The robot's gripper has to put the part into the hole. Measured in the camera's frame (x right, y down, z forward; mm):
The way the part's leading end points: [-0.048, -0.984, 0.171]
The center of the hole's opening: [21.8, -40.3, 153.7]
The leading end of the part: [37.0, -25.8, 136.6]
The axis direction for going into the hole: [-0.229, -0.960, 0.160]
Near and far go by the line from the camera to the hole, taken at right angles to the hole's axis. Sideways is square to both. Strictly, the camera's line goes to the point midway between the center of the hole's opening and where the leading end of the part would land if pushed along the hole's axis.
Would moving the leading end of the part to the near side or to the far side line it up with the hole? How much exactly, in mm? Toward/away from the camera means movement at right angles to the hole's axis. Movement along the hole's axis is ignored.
Far side, 11 mm

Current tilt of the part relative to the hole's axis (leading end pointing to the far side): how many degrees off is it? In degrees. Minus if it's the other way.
3

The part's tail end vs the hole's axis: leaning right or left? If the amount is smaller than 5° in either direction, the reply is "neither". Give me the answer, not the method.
Left

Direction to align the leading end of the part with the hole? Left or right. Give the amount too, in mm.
Left, 15 mm
